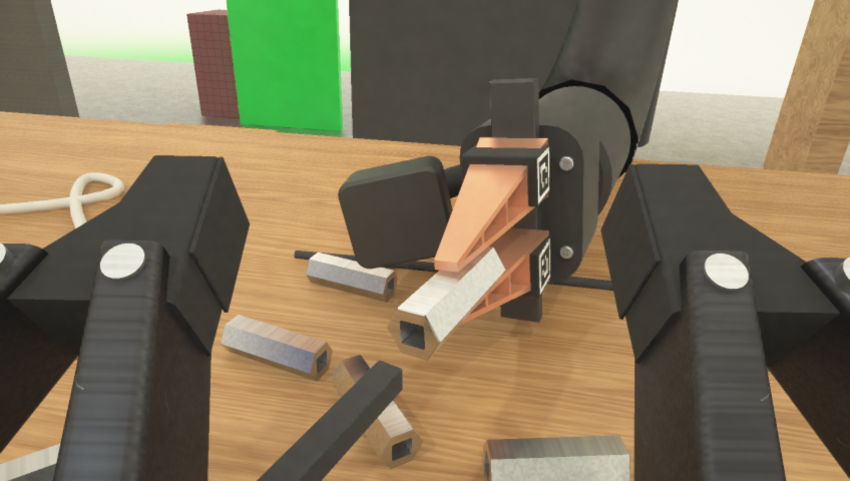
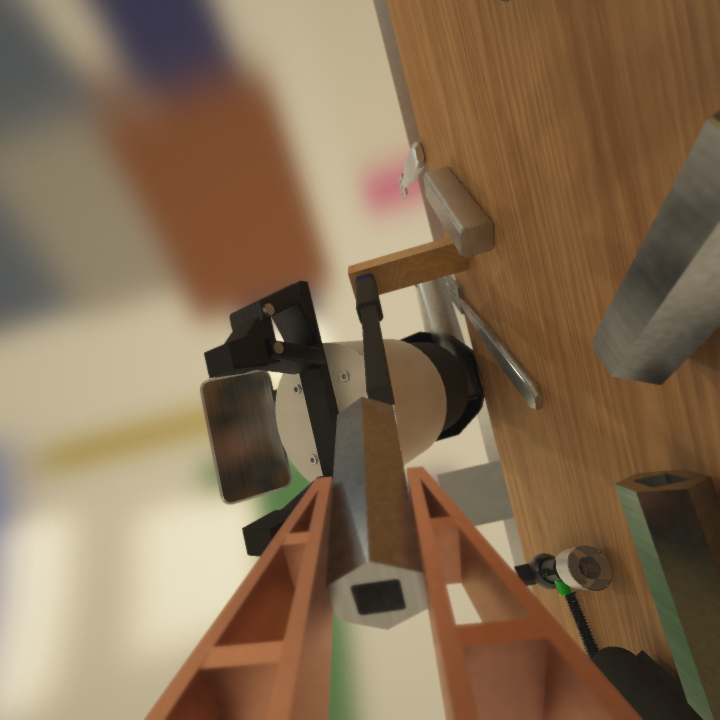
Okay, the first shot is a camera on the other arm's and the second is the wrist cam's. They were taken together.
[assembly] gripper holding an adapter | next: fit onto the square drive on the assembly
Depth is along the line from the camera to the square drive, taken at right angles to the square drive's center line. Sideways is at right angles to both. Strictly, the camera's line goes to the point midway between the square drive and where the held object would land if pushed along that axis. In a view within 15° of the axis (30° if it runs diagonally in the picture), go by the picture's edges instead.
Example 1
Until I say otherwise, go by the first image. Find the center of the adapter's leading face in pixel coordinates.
(412, 334)
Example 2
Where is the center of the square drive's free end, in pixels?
(390, 375)
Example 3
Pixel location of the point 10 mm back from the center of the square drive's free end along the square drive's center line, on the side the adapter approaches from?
(412, 351)
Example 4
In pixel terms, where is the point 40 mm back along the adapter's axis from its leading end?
(480, 266)
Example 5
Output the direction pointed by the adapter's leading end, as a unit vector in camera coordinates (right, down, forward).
[-0.48, 0.38, -0.79]
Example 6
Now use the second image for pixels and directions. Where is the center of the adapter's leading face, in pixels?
(367, 422)
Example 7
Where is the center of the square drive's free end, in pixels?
(380, 397)
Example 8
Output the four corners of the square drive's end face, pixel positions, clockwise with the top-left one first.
(365, 390), (389, 384), (395, 404), (372, 410)
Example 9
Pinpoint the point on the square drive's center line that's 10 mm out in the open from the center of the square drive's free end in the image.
(383, 419)
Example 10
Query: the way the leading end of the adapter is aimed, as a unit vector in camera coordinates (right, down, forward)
[-0.02, -0.43, 0.90]
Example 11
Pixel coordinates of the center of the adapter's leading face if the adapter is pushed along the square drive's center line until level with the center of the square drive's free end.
(366, 397)
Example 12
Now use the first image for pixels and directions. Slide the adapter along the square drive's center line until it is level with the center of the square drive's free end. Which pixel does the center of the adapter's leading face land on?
(386, 360)
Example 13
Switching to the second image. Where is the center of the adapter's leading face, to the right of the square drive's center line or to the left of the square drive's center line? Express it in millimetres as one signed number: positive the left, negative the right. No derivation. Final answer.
4
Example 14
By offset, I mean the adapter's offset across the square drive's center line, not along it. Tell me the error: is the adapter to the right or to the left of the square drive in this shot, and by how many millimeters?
To the left, 4 millimeters
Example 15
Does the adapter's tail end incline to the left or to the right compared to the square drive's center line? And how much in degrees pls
0 deg
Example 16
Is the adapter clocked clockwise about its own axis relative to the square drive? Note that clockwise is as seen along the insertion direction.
Yes
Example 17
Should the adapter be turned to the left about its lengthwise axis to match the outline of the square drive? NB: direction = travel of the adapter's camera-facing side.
Yes
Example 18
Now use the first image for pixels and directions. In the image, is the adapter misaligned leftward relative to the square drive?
Yes
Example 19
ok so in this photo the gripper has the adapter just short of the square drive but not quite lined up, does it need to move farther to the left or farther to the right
farther to the right
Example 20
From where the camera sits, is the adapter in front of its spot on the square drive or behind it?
in front
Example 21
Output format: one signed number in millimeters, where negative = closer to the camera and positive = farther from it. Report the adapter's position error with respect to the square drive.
-2
